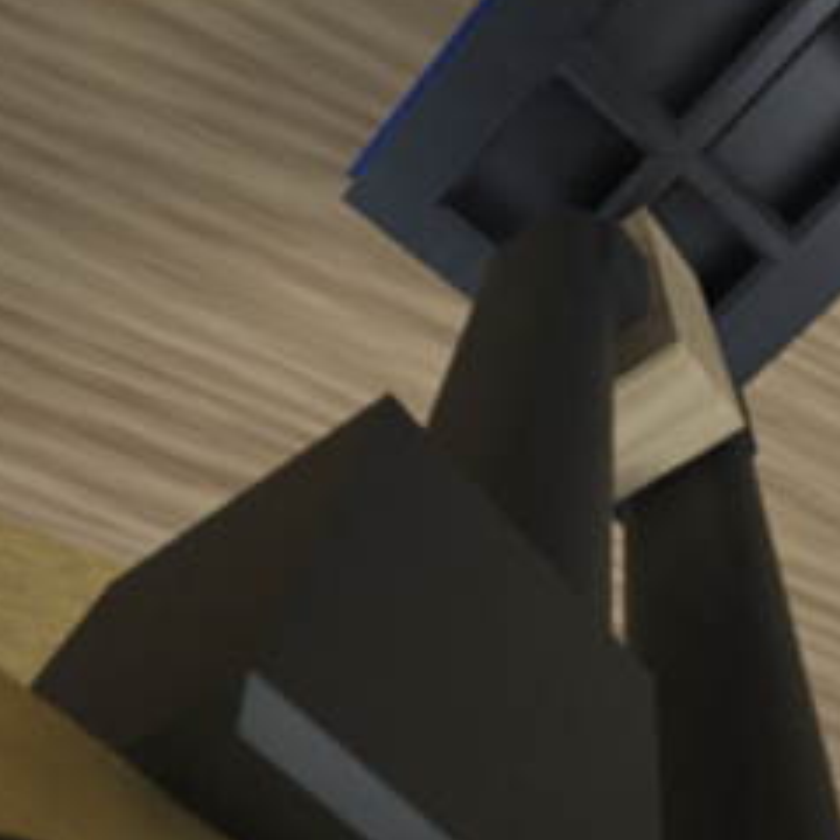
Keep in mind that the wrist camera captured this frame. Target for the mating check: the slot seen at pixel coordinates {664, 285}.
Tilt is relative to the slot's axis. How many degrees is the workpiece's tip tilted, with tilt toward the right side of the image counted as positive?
-4°

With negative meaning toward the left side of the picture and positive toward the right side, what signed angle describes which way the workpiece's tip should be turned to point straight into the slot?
+4°

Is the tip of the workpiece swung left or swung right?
It's swung left.

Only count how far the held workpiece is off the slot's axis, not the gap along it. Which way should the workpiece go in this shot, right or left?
It should go right.

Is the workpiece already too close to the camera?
Yes

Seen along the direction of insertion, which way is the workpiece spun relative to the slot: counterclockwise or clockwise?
It's spun clockwise.

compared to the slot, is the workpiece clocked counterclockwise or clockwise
clockwise

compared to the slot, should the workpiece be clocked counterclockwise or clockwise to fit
counterclockwise

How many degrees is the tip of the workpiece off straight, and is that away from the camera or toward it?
4°, toward the camera

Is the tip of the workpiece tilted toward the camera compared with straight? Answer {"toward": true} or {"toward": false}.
{"toward": true}

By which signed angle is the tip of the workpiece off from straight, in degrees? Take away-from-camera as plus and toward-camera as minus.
-4°
